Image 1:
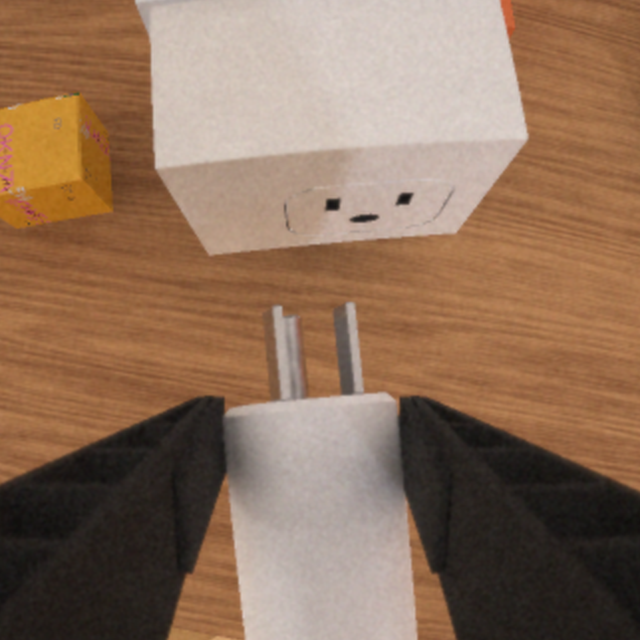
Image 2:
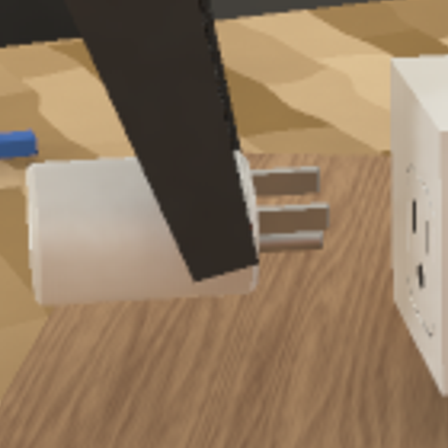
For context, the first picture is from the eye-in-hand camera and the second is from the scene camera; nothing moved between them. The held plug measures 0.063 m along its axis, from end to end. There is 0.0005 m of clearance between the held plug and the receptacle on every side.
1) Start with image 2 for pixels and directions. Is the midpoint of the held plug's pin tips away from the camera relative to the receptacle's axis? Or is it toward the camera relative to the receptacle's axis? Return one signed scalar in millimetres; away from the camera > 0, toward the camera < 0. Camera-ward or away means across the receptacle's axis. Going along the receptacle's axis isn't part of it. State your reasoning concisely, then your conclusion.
Image 2: leading end at (323, 217), receptacle at (420, 250)
Image 1: leading end at (298, 311), receptacle at (366, 209)
Let g be the gap along the axis, d the offset away from image 2's camera, and s the offset downward in image 2
s ≈ -8.2 mm
In image 2 it looks 20.0 mm out along the axis: 0.98 g + 0.18 d = 20.0
In image 1 it looks -13.7 mm across the axis (right is positive): -0.97 d + 0.25 s = -13.7
Solving: g = 18.2 mm, d = 12.0 mm
Final answer: 12.0
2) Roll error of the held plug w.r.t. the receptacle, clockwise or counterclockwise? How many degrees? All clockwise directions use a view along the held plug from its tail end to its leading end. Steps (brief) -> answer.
Across its leading end, its midline runs from (322, 246) to (324, 186)
Matched to the receptacle, that would run from (324, 253) to (322, 180)
So it's rolled about 19° clockwise
Final answer: Clockwise, 19°
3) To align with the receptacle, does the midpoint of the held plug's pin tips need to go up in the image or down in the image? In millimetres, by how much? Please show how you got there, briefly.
Leading end at (323, 217), receptacle at (420, 250)
Gap along the axis ≈ 18.1 mm
Pushed straight in, it lands at (407, 211)
Its miss has a component of 38.9 px up in the image
Scale that way ≈ 4.76 px/mm
Offset = 38.9 / 4.76 = 8.2 mm
Final answer: Down, 8.2 mm
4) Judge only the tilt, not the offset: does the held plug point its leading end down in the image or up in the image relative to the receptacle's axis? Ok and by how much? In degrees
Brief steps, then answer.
Leading end at (323, 217)
50 mm back along its center line: (90, 231)
If it were straight, that would be at (90, 231)
The difference has a component of 0.0 px up in the image
At about 4.71 px/mm, that's 0.0 / 4.71 = 0.0 mm
Its tail end leans asin(0.0 / 50) = 0° that way
Final answer: 0°
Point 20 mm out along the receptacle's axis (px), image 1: (378, 317)
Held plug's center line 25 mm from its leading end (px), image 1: (312, 455)
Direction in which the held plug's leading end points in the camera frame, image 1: [-0.10, -0.99, 0.03]
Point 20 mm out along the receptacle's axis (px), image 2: (325, 255)
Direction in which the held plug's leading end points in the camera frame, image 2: [1.00, -0.06, 0.03]
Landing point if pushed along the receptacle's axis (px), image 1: (288, 211)
